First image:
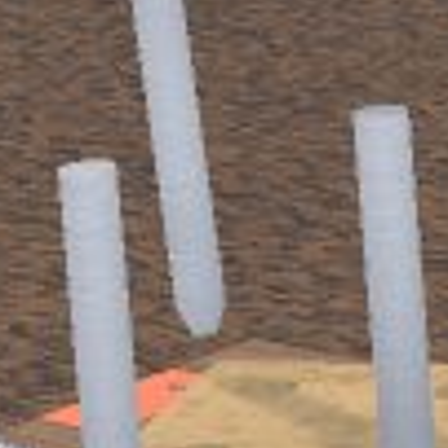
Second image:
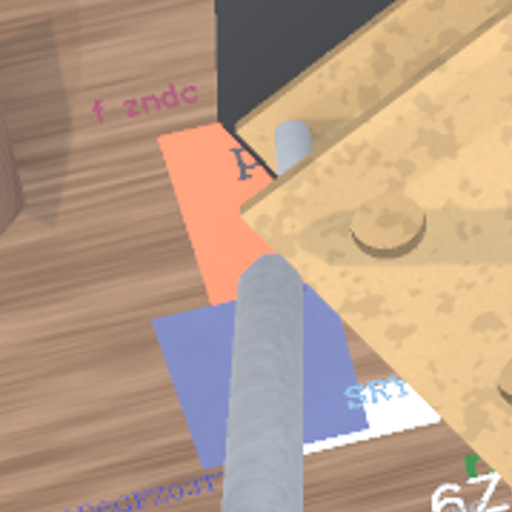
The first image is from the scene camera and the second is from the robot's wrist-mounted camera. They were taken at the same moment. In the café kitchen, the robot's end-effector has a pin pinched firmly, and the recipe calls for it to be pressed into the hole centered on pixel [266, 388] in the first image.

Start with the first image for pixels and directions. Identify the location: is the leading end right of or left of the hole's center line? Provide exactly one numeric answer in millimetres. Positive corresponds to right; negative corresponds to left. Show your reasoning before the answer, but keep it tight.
Leading end at x=204, y=331, hole at x=266, y=388
Gap along the axis ≈ 6.6 mm
Pushed straight in, it lands at x=208, y=371
Its miss has a component of 56.6 px left
Scale that way ≈ 6.33 px/mm
Offset = 56.6 / 6.33 = 8.9 mm
Final answer: -8.9
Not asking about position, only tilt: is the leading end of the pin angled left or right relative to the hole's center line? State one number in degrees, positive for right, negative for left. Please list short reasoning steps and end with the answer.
Leading end at x=204, y=331
50 mm back along its center line: x=161, y=27
If it were straight, that would be at x=177, y=27
The difference has a component of 16.9 px left
At about 6.31 px/mm, that's 16.9 / 6.31 = 2.7 mm
Its rear end leans asin(2.7 / 50) = 3° that way, so its leading end points right
Final answer: 3
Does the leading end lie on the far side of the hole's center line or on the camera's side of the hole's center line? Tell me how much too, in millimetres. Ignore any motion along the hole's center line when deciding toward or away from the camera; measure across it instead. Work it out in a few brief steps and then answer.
The first image: leading end at x=204, y=331, hole at x=266, y=388
The second image: leading end at x=271, y=266, hole at x=388, y=226
Let g be the gap along the axis, d the offset away from the first image's camera, and s the offset to the right in the first image
s ≈ -9.0 mm
In the first image it looks 9.8 mm out along the axis: 0.96 g + 0.29 d = 9.8
In the second image it looks -15.1 mm across the axis (right is positive): -0.74 d + 0.68 s = -15.1
Solving: g = 6.5 mm, d = 12.1 mm
Final answer: 12.1 mm to the far side
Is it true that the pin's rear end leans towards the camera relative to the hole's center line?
No
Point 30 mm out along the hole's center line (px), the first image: x=250, y=202
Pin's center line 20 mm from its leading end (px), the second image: x=268, y=362
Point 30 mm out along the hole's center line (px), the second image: x=417, y=357
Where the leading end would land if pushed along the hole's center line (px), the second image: x=269, y=240
